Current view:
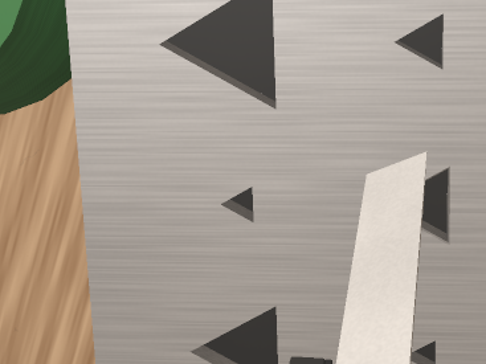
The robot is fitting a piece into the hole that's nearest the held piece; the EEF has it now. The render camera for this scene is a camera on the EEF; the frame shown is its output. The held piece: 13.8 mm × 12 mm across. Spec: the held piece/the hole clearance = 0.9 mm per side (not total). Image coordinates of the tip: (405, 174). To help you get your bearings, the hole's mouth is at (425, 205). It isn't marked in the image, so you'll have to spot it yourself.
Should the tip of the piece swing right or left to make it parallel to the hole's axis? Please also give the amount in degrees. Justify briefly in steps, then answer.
Tip at (405, 174)
30 mm back along its center line: (394, 276)
If it were straight, that would be at (406, 223)
The difference has a component of 14.9 px left
At about 5.65 px/mm, that's 14.9 / 5.65 = 2.6 mm
Its back end leans asin(2.6 / 30) = 5° that way, so its tip points right
Answer: Left, 5°

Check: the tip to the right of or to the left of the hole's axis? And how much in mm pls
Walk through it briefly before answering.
Tip at (405, 174), hole at (425, 205)
Gap along the axis ≈ 12.2 mm
Pushed straight in, it lands at (405, 158)
Its miss has a component of 17.9 px left
Scale that way ≈ 4.6 px/mm
Offset = 17.9 / 4.6 = 3.9 mm
Answer: Left, 3.9 mm

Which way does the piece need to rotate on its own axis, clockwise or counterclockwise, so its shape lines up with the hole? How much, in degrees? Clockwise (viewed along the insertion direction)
Counterclockwise, 3°

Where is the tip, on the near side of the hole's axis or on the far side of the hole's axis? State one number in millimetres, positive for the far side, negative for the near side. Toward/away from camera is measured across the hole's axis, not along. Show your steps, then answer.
Tip at (405, 174), hole at (425, 205)
Gap along the axis ≈ 12.2 mm
Pushed straight in, it lands at (405, 158)
Its miss has a component of 48.1 px to the near side
Scale that way ≈ 4.38 px/mm
Offset = 48.1 / 4.38 = 11.0 mm
Answer: -11.0

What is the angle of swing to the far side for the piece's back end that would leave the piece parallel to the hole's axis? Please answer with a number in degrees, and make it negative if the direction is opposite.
-21

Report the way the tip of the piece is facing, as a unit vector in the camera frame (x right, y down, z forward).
[0.15, -0.57, 0.81]

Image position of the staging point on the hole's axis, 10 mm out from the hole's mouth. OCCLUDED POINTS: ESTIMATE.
(427, 221)
